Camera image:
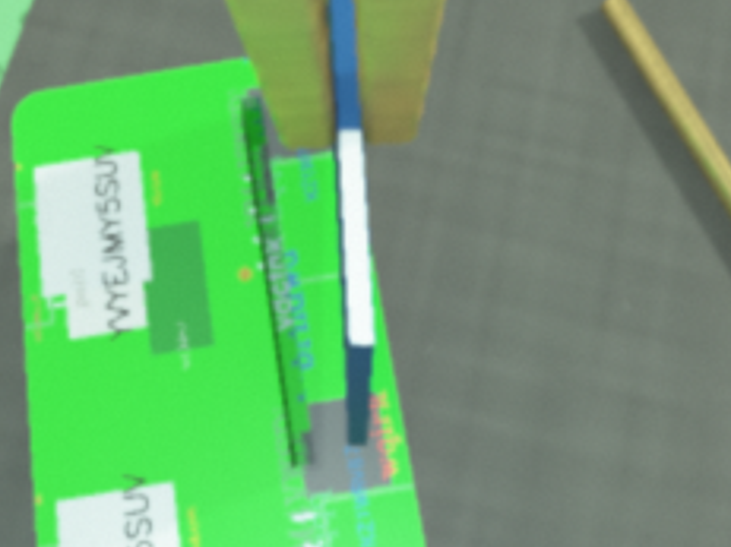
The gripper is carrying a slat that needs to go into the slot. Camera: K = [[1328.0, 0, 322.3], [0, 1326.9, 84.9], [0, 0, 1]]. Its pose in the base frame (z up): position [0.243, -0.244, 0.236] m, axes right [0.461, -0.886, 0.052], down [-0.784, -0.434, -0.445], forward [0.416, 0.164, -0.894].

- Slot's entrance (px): (274, 269)
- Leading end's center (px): (346, 250)
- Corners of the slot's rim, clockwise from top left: (238, 99), (260, 95), (315, 463), (291, 467)
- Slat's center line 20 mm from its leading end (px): (347, 200)
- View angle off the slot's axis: 18°
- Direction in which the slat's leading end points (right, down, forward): [0.01, 0.46, 0.89]
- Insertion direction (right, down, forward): [0.05, 0.43, 0.90]
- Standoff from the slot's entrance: 2.8 mm
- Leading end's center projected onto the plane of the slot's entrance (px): (347, 256)
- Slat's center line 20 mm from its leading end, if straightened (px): (341, 204)
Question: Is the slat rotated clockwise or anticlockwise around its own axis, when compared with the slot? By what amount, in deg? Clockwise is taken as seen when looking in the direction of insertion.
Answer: Clockwise, 6°
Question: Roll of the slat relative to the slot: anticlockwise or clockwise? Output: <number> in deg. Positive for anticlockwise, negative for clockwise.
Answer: -6
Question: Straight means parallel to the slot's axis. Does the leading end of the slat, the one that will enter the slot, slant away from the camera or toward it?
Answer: toward
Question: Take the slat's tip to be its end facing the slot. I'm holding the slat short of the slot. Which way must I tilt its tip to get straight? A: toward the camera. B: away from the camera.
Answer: B
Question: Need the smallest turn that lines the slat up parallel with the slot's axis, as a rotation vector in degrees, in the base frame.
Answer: [-1, -3, 0]
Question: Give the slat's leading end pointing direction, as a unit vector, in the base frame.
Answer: [0.01, -0.07, -1.00]
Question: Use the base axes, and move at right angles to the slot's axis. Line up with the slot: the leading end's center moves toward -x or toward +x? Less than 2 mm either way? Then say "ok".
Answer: -x
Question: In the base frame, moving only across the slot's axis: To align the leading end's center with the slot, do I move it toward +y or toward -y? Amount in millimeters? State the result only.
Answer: +y, 9.0 mm
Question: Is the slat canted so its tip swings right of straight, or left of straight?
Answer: Left
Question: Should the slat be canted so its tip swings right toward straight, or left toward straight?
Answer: Right
